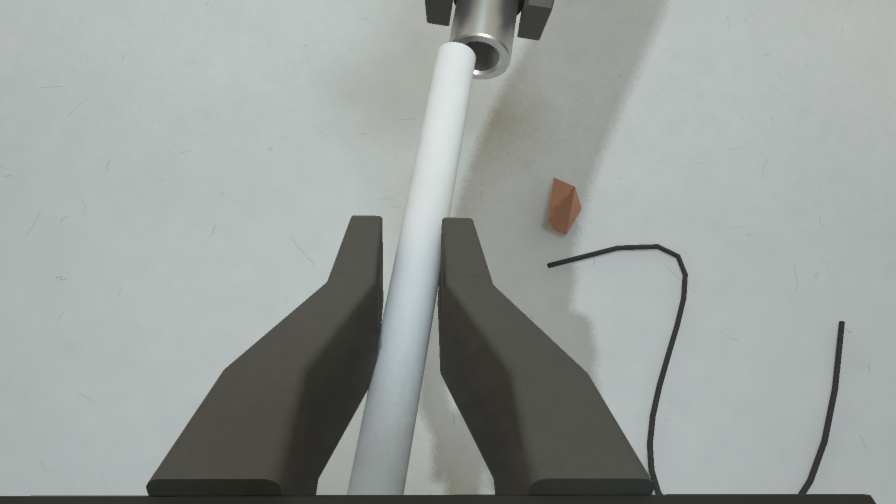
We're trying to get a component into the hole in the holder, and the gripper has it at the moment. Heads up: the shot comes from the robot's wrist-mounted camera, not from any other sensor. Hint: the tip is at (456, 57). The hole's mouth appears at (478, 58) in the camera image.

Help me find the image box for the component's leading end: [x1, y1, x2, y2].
[436, 42, 475, 70]
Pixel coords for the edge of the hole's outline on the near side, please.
(481, 43)
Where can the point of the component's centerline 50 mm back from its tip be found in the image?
(420, 247)
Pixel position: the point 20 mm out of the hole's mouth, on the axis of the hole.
(467, 126)
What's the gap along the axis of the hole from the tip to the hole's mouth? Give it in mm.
2.7 mm
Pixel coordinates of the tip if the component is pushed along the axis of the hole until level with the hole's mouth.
(457, 48)
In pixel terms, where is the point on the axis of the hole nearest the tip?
(477, 67)
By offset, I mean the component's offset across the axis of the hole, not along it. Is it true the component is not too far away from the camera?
Yes
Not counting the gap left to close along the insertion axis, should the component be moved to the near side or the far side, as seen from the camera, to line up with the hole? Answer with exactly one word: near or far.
far
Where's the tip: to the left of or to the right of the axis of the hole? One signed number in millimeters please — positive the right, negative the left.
-5.3
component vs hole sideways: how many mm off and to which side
5.3 mm, left
